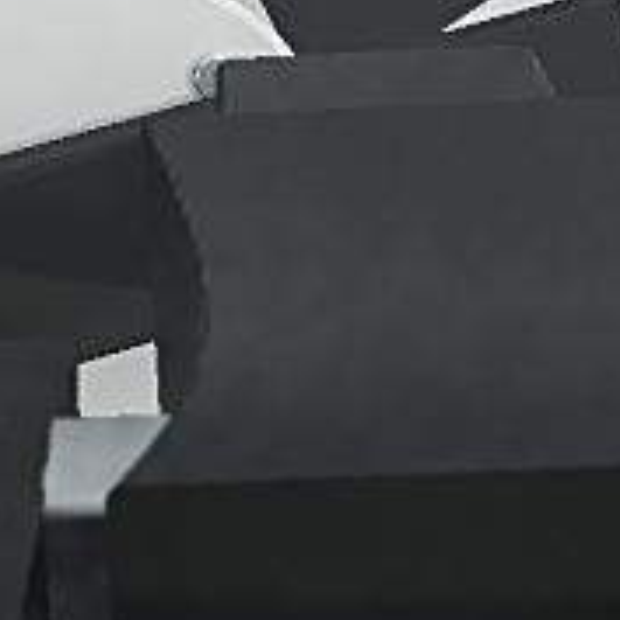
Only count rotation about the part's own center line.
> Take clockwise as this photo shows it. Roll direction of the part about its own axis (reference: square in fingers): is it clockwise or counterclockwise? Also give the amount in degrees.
3° counterclockwise

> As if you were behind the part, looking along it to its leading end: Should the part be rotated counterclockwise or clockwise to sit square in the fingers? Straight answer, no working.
Clockwise

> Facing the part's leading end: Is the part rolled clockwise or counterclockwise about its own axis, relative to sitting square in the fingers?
Clockwise
